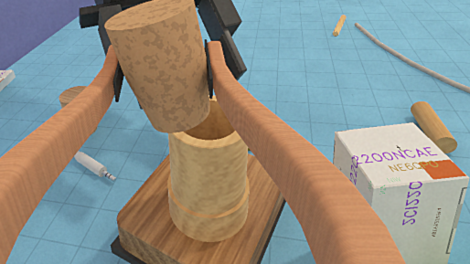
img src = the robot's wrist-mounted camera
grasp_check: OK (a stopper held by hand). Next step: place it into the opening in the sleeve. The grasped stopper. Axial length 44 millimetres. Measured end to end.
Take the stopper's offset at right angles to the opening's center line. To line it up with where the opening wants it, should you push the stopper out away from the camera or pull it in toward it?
Push out
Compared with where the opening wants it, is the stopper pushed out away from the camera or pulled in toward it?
Pulled in
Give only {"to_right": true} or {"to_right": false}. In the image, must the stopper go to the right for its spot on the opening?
{"to_right": true}
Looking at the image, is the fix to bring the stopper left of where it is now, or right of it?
The fix is to bring it right.
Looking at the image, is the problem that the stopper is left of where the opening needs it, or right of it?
It's left of it.
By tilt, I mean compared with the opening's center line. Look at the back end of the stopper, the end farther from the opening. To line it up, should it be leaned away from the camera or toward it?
Toward it
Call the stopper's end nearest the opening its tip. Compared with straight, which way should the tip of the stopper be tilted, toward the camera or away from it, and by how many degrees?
Away from the camera, 6°
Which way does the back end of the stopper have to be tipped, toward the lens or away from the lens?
Toward the lens
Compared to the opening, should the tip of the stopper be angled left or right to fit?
Left.
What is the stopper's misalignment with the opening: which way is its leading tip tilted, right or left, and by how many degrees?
Right, 13 degrees
